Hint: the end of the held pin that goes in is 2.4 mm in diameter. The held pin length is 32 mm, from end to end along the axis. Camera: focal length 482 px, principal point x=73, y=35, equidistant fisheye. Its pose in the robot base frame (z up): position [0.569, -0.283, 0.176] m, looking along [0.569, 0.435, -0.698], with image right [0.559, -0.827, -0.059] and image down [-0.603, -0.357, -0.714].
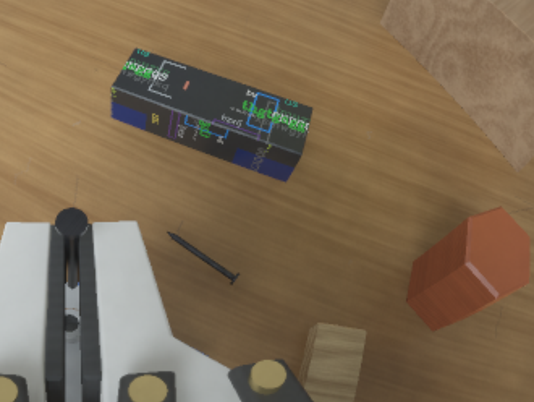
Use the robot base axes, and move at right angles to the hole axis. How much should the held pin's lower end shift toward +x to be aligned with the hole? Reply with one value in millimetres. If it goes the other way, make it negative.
-3.9
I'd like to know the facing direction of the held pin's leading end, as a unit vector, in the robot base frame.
[-0.09, 0.01, -1.00]
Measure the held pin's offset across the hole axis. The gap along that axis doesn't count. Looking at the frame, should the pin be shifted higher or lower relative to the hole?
Lower
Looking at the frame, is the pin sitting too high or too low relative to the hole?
Too high
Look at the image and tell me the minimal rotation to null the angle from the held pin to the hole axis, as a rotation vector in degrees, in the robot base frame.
[0, -5, 0]
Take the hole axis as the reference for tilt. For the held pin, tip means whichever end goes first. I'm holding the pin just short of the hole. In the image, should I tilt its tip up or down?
Up
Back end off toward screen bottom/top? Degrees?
Toward screen top, 4°
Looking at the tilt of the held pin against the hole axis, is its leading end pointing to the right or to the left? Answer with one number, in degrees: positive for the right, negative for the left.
-3
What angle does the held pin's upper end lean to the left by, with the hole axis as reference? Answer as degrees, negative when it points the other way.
-3
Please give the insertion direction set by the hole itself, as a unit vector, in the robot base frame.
[0.00, 0.00, -1.00]
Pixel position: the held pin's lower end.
x=72, y=288
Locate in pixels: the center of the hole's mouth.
x=69, y=322
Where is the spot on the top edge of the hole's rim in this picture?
x=69, y=314
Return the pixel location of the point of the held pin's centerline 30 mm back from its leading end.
x=71, y=228
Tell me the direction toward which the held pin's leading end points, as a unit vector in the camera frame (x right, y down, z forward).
[0.00, 0.76, 0.65]
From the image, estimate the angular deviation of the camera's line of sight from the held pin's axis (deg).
20 degrees
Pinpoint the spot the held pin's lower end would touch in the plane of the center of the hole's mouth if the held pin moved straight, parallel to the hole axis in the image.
x=77, y=310
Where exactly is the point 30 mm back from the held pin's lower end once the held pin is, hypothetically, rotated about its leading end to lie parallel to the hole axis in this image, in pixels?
x=61, y=239
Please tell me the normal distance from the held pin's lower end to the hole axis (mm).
3.9 mm
